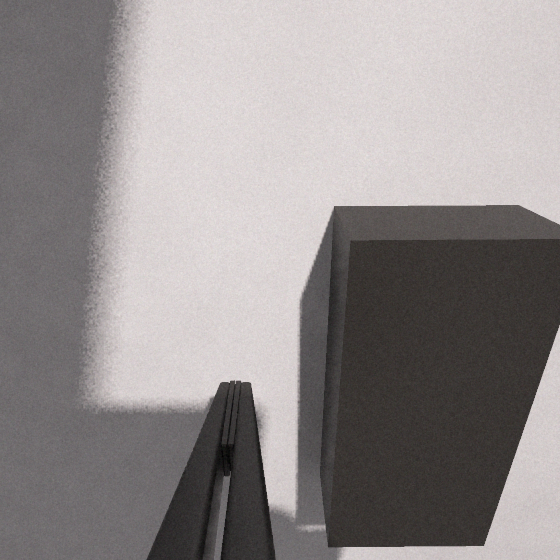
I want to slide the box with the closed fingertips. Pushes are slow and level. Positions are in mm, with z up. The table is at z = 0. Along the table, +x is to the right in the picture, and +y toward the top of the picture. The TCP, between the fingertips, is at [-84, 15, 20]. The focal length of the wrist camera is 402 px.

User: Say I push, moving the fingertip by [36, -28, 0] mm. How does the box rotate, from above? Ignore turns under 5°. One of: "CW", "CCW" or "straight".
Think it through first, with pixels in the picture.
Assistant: The push goes from [236, 395] to [369, 473].
In the picture, it goes mostly right.
The center of mass is at [415, 390]. Projected to the push's height, it's at [425, 411].
The push's line passes below the center of mass.
Pushing right, below the center of mass, turns it counterclockwise.
Answer: CCW
